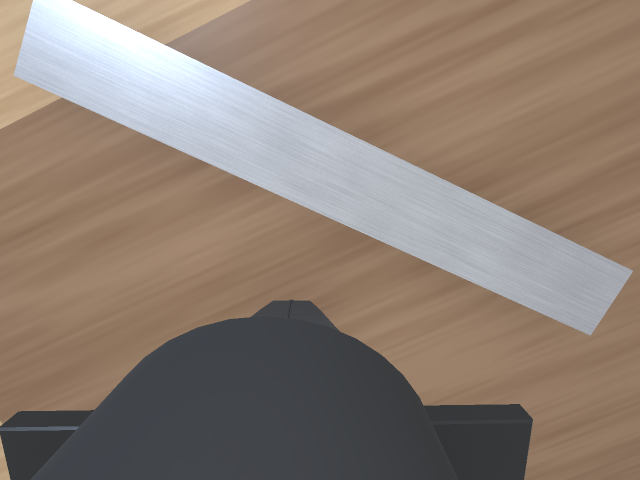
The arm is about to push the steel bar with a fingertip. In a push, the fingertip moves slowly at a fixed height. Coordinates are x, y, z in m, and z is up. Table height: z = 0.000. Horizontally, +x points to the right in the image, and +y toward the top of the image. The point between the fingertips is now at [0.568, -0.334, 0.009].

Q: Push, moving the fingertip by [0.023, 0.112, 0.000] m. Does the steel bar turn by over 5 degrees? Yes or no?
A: Yes
